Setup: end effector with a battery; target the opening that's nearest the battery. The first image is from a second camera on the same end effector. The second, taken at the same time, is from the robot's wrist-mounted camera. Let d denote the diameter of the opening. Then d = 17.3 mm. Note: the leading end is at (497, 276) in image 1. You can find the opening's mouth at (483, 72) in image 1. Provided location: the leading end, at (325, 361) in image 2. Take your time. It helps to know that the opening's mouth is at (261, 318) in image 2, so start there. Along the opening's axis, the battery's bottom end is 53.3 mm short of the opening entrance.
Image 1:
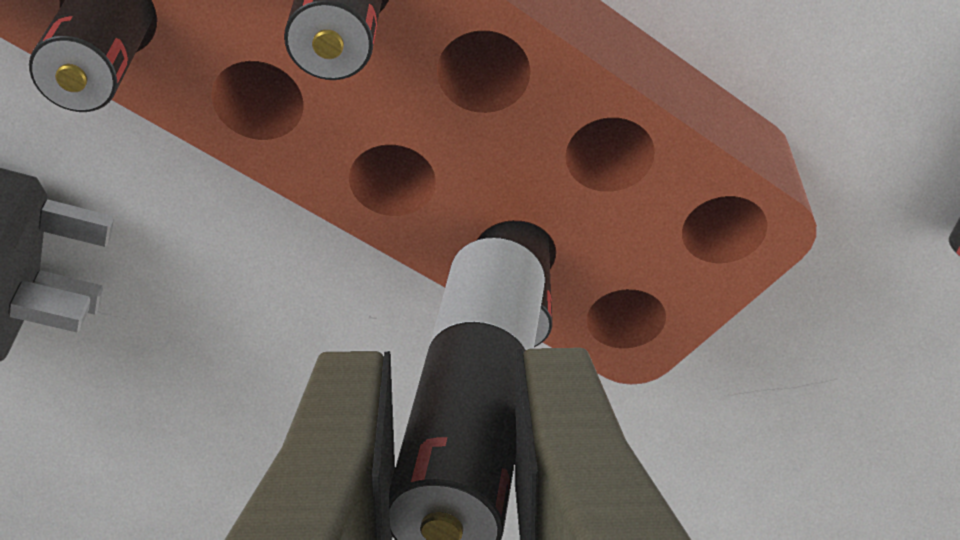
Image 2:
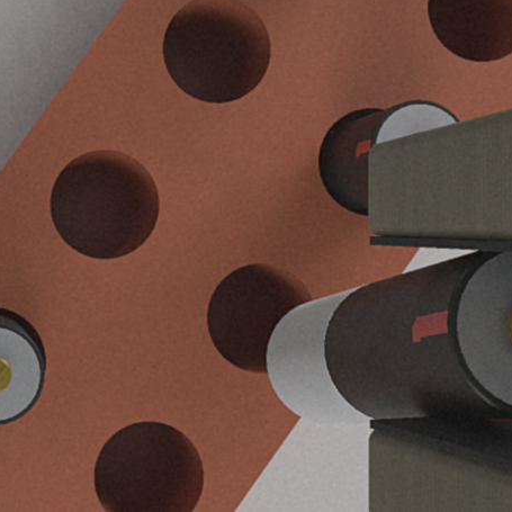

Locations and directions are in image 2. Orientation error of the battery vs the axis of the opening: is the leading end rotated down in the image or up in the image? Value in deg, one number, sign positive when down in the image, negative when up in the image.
7

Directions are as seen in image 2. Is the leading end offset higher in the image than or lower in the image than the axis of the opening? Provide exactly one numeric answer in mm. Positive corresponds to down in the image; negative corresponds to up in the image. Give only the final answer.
3

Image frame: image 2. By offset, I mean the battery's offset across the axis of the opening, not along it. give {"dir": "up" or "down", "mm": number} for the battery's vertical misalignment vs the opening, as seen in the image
{"dir": "down", "mm": 3}

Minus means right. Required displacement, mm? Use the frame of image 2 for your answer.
-4 mm

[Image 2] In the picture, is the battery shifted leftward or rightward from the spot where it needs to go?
It's shifted leftward.
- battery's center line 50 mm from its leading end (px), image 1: (442, 525)
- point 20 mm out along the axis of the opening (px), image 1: (482, 131)
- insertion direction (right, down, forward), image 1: [0.02, -0.63, 0.77]
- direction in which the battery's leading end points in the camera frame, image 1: [0.14, -0.58, 0.80]
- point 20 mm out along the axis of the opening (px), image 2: (292, 323)
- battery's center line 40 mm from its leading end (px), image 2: (479, 337)
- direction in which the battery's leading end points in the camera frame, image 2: [-0.10, 0.17, 0.98]
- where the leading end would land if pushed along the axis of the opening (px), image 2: (233, 336)
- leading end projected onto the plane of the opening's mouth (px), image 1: (498, 93)
